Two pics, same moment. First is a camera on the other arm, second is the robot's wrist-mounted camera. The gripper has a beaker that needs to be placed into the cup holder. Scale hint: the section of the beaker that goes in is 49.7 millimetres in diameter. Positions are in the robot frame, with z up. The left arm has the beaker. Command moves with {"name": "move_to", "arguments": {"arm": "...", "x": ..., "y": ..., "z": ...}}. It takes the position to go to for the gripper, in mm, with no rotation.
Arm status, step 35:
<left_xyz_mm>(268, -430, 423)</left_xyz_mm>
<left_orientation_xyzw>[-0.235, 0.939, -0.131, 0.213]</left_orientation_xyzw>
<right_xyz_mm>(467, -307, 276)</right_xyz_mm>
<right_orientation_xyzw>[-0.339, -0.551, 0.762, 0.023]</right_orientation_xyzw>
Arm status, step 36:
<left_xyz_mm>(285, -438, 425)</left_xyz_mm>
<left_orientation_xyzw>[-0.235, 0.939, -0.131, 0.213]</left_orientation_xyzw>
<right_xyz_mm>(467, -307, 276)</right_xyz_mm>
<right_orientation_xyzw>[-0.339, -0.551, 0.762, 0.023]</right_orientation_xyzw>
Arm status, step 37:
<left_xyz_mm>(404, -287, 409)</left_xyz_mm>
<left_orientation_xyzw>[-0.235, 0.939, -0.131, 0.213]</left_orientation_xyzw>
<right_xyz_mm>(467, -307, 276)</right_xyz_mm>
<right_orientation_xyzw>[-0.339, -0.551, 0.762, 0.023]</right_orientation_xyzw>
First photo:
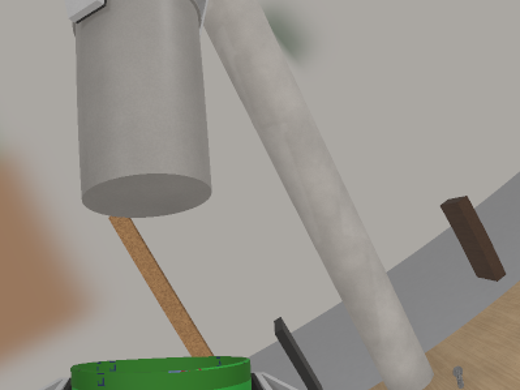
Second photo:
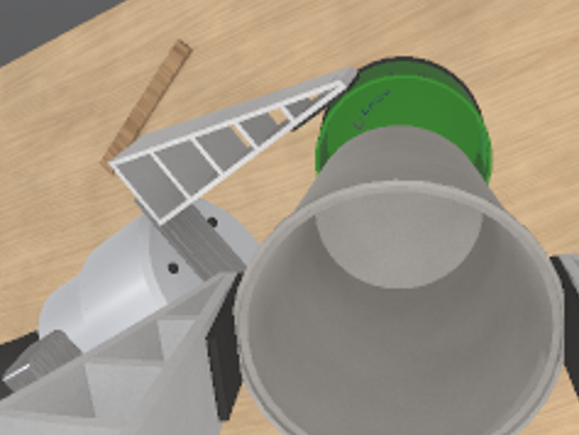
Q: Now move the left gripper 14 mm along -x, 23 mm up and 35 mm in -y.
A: {"name": "move_to", "arguments": {"arm": "left", "x": 390, "y": -322, "z": 432}}
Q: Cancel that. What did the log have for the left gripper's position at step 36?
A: (285, -438, 425)
